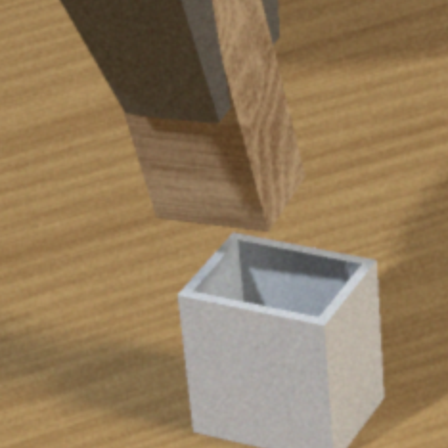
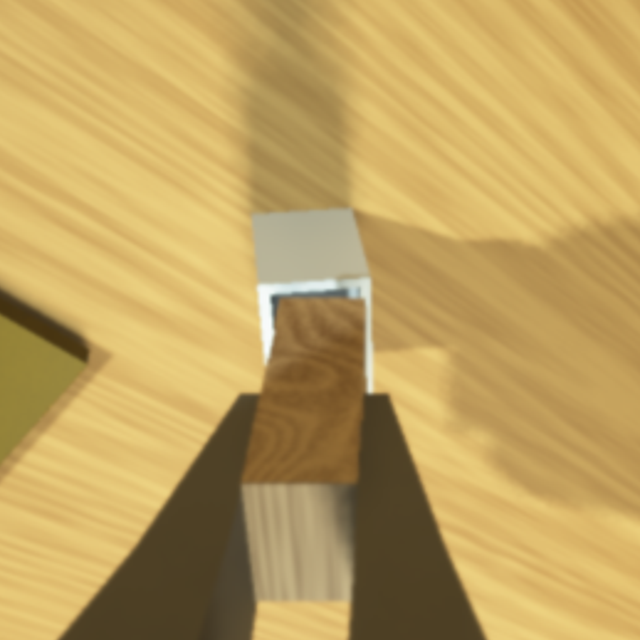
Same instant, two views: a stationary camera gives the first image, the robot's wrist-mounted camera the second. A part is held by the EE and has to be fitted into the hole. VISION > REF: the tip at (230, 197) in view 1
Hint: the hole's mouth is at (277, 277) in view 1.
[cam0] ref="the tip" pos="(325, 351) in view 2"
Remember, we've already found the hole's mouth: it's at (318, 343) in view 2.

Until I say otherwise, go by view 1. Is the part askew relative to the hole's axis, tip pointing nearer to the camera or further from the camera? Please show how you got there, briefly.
Tip at (230, 197)
10 mm back along its center line: (212, 130)
If it were straight, that would be at (223, 124)
The difference has a component of 4.2 px nearer to the camera
At about 4.18 px/mm, that's 4.2 / 4.18 = 1.0 mm
Its rear end leans asin(1.0 / 10) = 6° that way, so its tip points further from the camera
Answer: further

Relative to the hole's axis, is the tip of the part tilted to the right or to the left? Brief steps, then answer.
Tip at (230, 197)
10 mm back along its center line: (212, 130)
If it were straight, that would be at (223, 124)
The difference has a component of 12.1 px to the left
At about 8.45 px/mm, that's 12.1 / 8.45 = 1.4 mm
Its rear end leans asin(1.4 / 10) = 8° that way, so its tip points to the right
Answer: right

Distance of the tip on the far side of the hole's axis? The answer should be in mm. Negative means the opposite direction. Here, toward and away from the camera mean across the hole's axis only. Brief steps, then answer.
View 1: tip at (230, 197), hole at (277, 277)
View 2: tip at (325, 351), hole at (318, 343)
Let g be the gap along the axis, d the offset away from view 1's camera, and s the offset to the right in view 1
s ≈ -4.8 mm
In view 1 it looks 10.1 mm out along the axis: 0.84 g + 0.54 d = 10.1
In view 2 it looks 0.8 mm across the axis (right is positive): 0.92 d + 0.4 s = 0.8
Solving: g = 10.1 mm, d = 3.0 mm
Answer: 3.0

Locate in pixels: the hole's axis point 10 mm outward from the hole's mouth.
(271, 207)

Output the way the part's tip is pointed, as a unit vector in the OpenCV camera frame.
[0.24, 0.67, 0.70]

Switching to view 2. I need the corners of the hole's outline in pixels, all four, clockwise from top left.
(269, 293), (361, 287), (362, 388), (278, 395)

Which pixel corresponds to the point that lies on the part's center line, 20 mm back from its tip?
(315, 442)

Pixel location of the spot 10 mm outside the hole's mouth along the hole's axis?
(325, 385)

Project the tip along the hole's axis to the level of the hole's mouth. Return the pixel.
(318, 309)

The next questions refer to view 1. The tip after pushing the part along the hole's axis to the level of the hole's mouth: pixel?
(237, 268)
